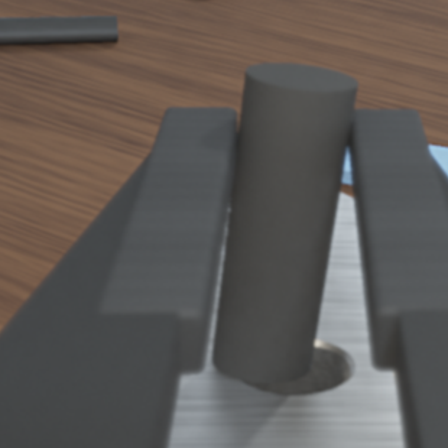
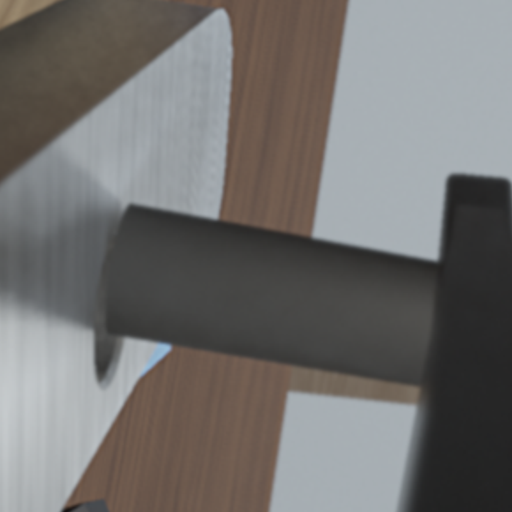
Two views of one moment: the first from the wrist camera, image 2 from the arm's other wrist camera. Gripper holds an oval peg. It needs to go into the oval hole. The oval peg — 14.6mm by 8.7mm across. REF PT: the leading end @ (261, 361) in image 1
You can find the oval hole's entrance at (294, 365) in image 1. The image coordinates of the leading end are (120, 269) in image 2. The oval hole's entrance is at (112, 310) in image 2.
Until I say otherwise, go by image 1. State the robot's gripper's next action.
Tilt the oval peg's rear end 4° left, pivoting on its leading end. Shift the oval peg 0.0048 m right. Then slide it straight in.
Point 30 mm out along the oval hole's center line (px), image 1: (308, 184)
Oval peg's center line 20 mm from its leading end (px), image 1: (278, 244)
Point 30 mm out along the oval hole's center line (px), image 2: (400, 343)
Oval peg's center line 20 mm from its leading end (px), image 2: (315, 304)
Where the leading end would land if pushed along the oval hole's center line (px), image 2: (114, 268)
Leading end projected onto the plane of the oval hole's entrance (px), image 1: (261, 365)
